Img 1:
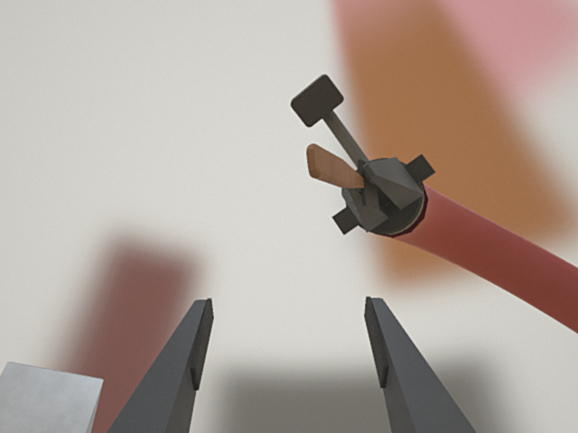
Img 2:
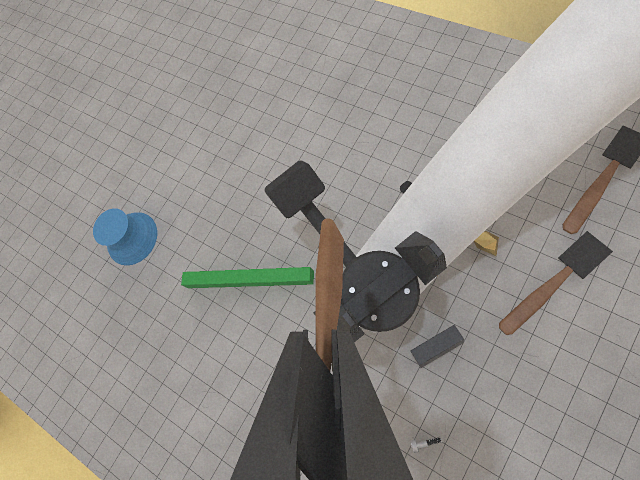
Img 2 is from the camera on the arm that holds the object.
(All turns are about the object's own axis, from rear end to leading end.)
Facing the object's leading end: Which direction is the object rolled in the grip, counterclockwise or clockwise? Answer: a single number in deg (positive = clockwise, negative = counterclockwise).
+27
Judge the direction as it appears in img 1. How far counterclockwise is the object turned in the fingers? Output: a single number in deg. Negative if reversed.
-27
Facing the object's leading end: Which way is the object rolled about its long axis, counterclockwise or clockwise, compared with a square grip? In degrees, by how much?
27° clockwise
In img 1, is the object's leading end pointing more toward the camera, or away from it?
Toward
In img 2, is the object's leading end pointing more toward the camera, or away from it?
Away
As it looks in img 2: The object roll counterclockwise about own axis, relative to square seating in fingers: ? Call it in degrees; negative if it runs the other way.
+27
